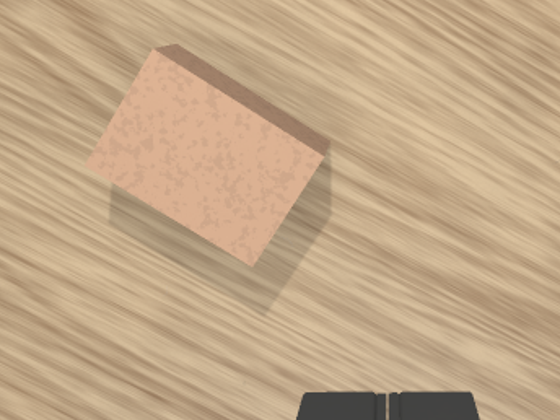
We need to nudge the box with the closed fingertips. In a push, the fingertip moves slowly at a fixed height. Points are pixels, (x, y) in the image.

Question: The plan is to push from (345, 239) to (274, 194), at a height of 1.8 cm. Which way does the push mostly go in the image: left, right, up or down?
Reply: left

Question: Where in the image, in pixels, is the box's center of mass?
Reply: (213, 152)

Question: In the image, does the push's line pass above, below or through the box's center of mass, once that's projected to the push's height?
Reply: Through it

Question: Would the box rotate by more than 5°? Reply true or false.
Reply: false
